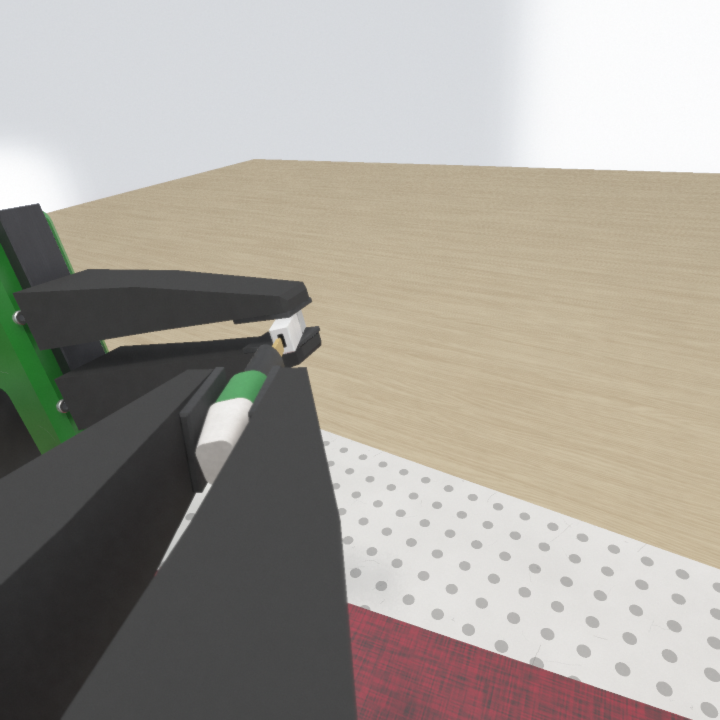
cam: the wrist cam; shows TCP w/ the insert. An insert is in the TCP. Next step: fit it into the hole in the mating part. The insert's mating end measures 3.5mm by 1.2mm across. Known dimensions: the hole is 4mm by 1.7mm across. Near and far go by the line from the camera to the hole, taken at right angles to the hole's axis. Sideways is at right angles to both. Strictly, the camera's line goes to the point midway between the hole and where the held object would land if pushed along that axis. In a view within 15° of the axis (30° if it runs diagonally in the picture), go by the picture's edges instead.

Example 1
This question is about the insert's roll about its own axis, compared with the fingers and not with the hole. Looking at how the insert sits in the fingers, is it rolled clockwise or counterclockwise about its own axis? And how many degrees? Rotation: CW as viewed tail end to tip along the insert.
Counterclockwise, 11.4°
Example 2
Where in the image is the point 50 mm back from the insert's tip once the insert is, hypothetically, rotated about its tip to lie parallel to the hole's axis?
(224, 450)
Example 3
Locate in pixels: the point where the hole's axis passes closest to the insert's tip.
(274, 355)
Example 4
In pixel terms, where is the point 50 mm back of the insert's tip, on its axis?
(226, 450)
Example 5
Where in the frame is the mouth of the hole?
(282, 340)
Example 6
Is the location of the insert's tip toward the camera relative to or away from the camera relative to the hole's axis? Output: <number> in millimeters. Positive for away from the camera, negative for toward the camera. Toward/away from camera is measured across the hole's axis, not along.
-3
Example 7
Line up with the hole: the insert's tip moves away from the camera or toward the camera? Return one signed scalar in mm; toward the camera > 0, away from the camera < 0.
-3
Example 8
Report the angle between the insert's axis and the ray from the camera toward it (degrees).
21.5°
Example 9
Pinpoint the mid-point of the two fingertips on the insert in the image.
(253, 400)
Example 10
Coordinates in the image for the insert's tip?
(280, 344)
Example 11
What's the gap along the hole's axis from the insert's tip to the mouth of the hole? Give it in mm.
11 mm
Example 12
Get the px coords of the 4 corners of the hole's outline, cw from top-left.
(276, 334), (282, 333), (287, 347), (281, 348)
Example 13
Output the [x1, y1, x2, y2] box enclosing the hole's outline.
[276, 333, 287, 348]
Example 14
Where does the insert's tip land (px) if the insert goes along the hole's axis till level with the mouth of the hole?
(287, 331)
